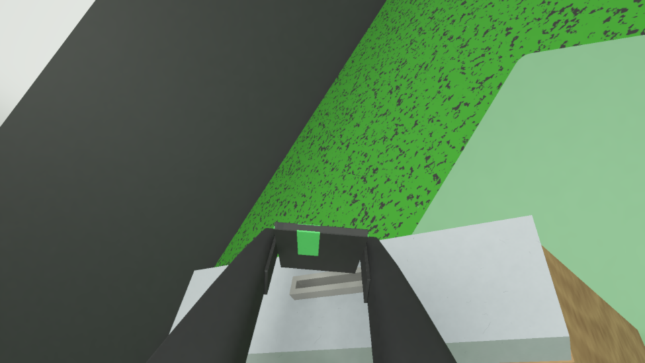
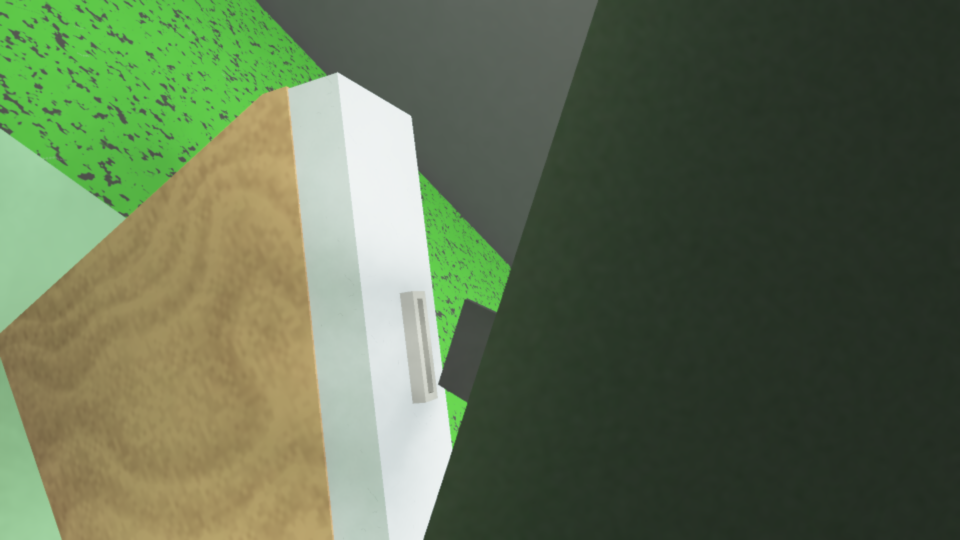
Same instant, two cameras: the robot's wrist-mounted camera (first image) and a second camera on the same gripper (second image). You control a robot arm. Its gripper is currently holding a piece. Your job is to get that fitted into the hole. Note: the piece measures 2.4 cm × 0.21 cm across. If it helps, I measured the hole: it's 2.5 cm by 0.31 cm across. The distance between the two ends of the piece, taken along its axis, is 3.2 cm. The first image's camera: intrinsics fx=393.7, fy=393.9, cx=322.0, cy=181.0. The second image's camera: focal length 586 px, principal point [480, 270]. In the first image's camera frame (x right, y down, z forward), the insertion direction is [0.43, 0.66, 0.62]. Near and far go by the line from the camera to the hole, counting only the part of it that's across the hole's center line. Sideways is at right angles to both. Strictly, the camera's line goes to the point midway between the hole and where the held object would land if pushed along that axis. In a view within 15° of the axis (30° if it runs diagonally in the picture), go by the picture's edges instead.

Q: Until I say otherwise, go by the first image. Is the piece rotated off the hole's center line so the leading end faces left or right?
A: left

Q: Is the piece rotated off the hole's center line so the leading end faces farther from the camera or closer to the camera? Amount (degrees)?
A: farther, 30 degrees

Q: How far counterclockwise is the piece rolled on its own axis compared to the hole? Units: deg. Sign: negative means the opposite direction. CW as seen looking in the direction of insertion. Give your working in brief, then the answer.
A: Across its leading end, its midline runs from [281, 264] to [355, 270]
Matched to the hole, that would run from [281, 264] to [355, 270]
So it's rolled about 0°
=> 0

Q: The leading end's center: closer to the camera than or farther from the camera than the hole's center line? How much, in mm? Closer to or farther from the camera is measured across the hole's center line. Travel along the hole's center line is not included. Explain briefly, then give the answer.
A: The first image: leading end at [318, 267], hole at [328, 280]
The second image: leading end at [453, 341], hole at [425, 345]
Let g be the gap along the axis, d the offset away from the first image's camera, and s the offset to the right in the first image
s ≈ 0.1 mm
In the first image it looks 5.3 mm out along the axis: 0.64 g + 0.76 d = 5.3
In the second image it looks 7.2 mm out along the axis: 0.89 g + 0.35 d + 0.3 s = 7.2
Solving: g = 7.9 mm, d = 0.3 mm
=> farther, 0.3 mm

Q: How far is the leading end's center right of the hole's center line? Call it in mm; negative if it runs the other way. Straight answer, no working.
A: 0.1
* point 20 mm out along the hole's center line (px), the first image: [301, 247]
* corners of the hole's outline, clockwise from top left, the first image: [296, 280], [363, 271], [362, 280], [295, 288]
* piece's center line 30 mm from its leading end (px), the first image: [321, 232]
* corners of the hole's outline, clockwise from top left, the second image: [417, 298], [422, 298], [433, 391], [428, 393]
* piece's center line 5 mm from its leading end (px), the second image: [467, 349]
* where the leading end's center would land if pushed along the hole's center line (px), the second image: [425, 345]
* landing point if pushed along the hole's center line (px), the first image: [328, 280]
